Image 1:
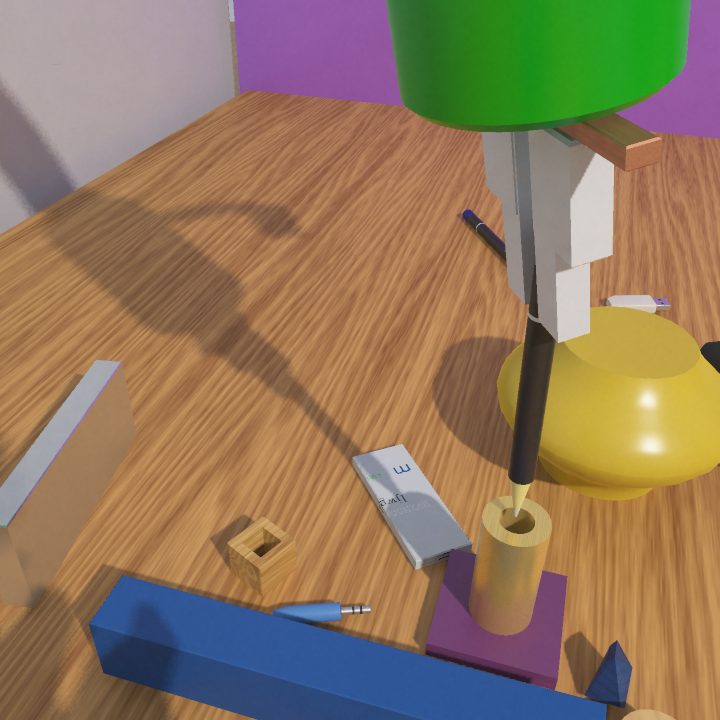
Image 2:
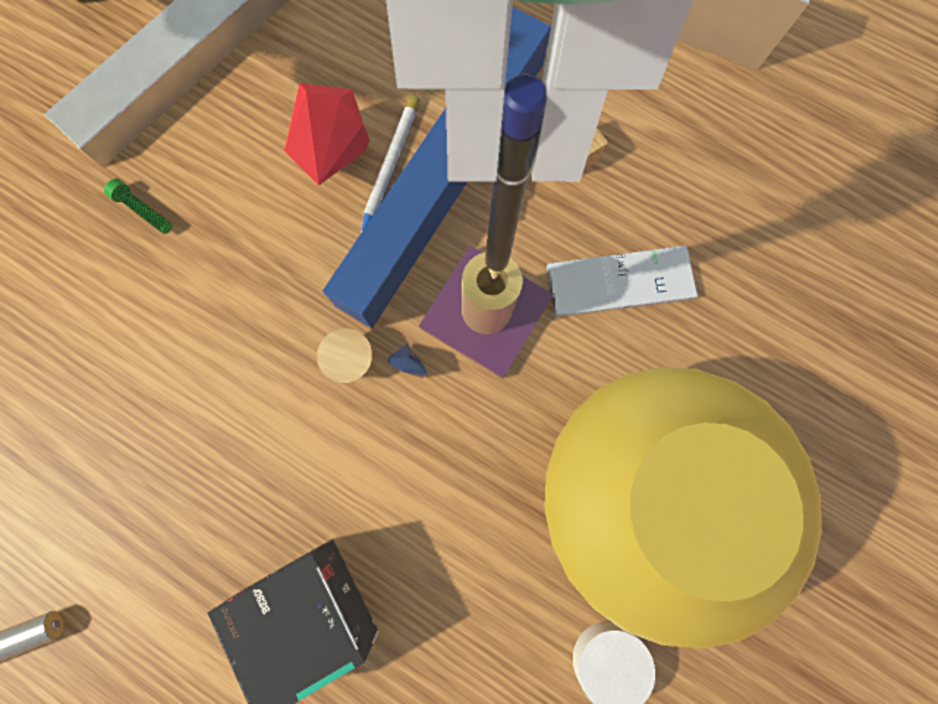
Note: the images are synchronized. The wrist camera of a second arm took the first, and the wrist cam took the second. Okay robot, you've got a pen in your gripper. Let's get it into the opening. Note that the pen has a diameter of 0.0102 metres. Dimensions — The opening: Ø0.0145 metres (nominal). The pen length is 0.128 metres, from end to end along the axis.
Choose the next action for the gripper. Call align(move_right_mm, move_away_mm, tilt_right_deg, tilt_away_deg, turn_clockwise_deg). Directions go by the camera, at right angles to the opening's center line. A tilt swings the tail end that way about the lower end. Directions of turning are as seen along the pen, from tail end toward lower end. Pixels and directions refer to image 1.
align(0.8, -0.2, 2, 1, 0)
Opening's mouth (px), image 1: [516, 520]
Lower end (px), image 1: [515, 515]
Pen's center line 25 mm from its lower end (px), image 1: [522, 470]
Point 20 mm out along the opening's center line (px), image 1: [523, 483]
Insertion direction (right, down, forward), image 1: [-0.02, 0.83, 0.56]
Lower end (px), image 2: [493, 277]
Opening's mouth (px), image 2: [492, 280]
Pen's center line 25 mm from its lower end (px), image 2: [497, 257]
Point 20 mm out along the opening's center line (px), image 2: [494, 266]
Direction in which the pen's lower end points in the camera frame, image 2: [0.01, 0.22, 0.98]
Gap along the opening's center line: 2.0 mm
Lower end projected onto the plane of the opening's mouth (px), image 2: [493, 279]
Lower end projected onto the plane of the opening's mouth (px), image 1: [515, 519]
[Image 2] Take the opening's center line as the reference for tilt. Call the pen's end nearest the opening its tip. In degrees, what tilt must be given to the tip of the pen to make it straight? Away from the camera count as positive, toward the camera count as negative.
+2°
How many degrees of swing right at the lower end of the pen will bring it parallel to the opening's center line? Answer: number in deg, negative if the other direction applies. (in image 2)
0
